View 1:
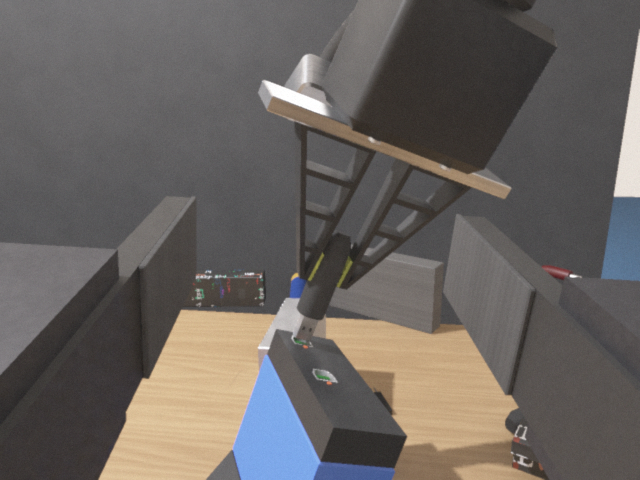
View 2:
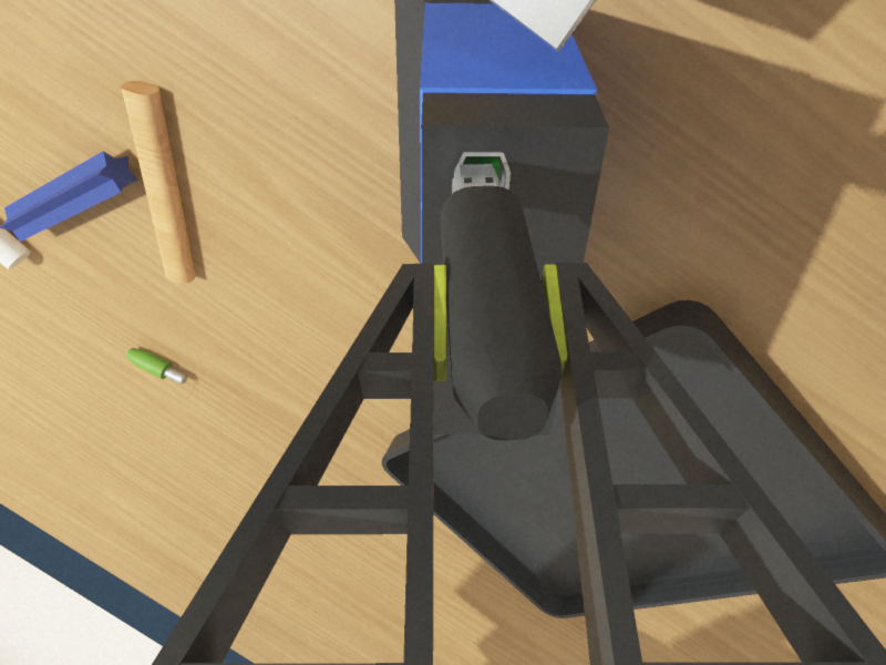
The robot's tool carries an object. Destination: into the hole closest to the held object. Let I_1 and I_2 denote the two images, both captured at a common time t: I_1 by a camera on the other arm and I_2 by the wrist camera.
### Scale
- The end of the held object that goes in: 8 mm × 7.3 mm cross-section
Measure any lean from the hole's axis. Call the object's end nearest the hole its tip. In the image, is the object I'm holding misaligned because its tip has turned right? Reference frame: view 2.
No
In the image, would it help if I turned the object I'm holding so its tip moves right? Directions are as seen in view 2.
Yes
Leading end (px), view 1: (300, 336)
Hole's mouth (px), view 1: (301, 341)
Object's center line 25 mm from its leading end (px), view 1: (319, 289)
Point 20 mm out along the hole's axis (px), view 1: (315, 303)
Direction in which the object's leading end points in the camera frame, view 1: [-0.36, 0.92, 0.15]
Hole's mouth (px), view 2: (482, 176)
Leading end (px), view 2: (475, 182)
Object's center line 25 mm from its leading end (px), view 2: (488, 267)
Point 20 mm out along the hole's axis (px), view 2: (488, 240)
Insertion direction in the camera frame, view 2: [0.00, -0.66, 0.75]
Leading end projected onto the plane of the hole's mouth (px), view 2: (474, 176)
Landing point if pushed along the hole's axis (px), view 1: (298, 340)
